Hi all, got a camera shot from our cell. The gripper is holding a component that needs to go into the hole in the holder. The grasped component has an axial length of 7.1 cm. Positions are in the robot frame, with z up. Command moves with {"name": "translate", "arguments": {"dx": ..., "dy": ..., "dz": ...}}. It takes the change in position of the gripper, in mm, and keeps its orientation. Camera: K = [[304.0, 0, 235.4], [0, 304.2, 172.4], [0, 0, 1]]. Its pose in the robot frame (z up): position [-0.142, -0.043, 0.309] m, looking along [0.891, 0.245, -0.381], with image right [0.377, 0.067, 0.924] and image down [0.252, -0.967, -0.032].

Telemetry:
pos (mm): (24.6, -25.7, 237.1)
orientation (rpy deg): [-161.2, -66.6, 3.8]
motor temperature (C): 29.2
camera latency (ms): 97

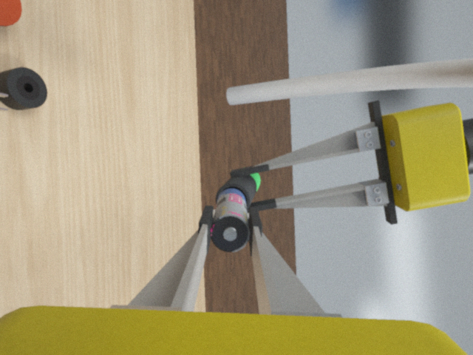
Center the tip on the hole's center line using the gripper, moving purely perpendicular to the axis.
{"name": "translate", "arguments": {"dx": 0.0, "dy": -0.1, "dz": -0.1}}
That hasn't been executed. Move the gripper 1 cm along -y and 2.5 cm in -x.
{"name": "translate", "arguments": {"dx": -25.0, "dy": -10.0, "dz": 0.0}}
